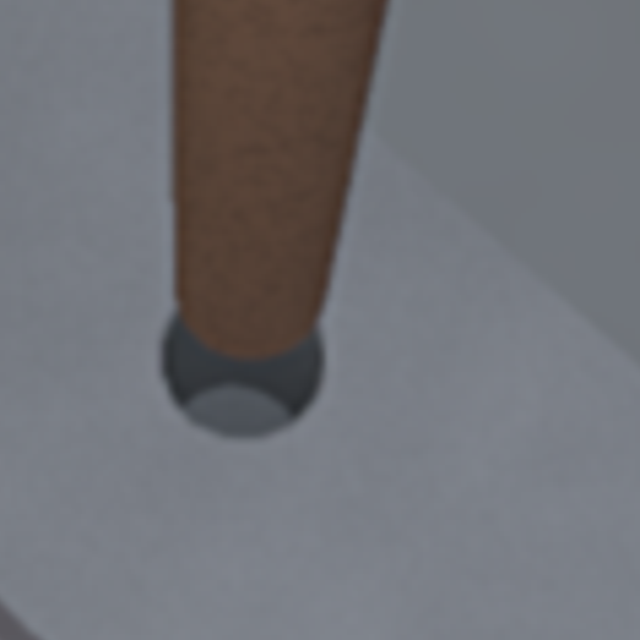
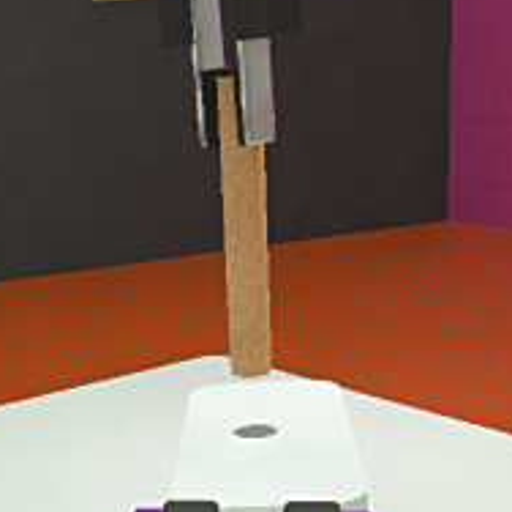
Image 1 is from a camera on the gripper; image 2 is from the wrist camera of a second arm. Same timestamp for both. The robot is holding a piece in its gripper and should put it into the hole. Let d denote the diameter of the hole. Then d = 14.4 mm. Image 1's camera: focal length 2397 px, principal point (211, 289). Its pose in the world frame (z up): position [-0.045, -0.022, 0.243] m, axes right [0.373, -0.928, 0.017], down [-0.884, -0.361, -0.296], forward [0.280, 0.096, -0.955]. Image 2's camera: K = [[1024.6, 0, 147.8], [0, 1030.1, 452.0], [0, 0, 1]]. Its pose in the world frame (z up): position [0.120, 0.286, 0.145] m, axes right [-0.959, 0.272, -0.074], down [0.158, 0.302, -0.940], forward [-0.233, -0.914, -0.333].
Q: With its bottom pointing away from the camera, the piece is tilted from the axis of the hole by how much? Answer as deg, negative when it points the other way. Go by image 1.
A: 0
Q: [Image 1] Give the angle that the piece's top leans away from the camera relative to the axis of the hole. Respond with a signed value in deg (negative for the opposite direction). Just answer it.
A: 0
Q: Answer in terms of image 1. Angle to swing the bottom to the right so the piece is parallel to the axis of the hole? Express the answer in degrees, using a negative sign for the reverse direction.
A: 0
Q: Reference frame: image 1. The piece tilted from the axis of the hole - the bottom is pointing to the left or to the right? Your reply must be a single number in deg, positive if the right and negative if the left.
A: 0
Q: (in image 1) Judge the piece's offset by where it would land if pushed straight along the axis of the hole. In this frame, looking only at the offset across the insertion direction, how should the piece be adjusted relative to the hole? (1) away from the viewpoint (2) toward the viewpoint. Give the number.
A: 2
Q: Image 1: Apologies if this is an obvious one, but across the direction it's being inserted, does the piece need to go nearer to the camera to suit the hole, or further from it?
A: nearer
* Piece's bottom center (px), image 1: (250, 282)
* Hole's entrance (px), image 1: (243, 357)
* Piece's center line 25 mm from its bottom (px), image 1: (261, 175)
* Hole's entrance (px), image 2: (255, 430)
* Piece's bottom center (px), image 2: (251, 372)
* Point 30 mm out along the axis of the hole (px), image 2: (251, 338)
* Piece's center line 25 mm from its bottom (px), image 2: (248, 292)
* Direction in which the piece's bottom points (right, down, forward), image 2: [0.07, 0.94, 0.33]
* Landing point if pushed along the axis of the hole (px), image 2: (253, 431)
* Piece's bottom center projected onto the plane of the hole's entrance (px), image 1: (243, 348)
